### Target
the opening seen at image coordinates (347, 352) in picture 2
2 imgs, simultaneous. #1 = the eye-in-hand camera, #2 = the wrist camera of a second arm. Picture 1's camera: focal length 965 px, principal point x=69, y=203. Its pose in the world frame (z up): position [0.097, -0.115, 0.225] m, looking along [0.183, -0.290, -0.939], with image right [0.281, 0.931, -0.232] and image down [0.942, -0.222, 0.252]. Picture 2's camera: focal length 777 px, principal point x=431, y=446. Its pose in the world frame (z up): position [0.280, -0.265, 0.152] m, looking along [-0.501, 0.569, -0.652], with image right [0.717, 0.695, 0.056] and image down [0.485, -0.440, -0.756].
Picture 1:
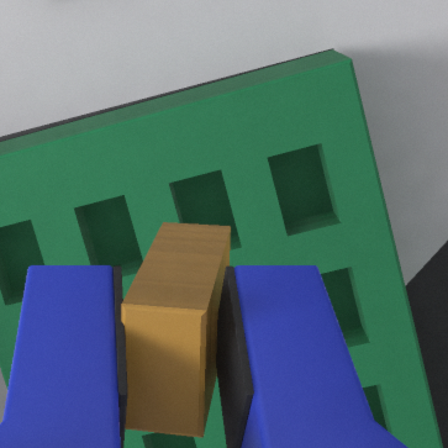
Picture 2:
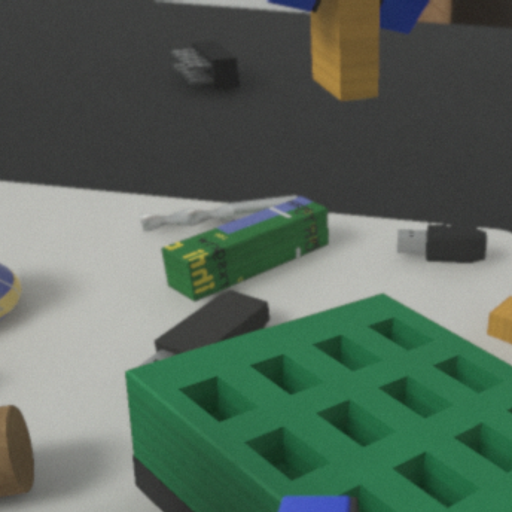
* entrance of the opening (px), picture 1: x=205, y=215
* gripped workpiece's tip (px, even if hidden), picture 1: x=195, y=275
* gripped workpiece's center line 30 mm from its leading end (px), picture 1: x=163, y=368
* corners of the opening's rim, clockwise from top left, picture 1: x=168, y=183, x=221, y=169, x=241, y=247, x=190, y=260
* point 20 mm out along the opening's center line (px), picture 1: x=207, y=240
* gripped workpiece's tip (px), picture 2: x=345, y=89
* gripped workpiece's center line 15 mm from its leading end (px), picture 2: x=344, y=17
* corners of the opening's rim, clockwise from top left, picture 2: x=311, y=344, x=342, y=334, x=383, y=360, x=353, y=371
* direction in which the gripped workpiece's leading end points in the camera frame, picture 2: [-0.06, 0.74, 0.67]
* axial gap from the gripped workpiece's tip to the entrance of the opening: 65.9 mm
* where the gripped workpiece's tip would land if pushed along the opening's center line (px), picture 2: x=327, y=341
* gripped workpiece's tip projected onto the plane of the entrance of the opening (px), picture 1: x=193, y=180
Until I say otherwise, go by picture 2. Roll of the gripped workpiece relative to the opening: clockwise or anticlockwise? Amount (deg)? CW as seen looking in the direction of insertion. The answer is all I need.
clockwise, 16°
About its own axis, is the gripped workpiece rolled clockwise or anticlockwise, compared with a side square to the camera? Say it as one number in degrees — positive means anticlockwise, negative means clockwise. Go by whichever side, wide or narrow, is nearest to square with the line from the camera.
25
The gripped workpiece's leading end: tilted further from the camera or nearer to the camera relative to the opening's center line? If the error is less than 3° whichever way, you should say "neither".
further
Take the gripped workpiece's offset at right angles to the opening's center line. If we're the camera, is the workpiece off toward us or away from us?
away from us
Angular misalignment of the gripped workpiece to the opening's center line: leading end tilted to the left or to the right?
right
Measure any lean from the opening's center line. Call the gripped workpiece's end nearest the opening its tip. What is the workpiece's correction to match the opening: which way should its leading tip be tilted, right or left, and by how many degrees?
Left, 5 degrees
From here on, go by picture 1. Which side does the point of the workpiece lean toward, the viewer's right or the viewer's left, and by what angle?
The viewer's right, 7°
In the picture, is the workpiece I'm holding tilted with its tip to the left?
No
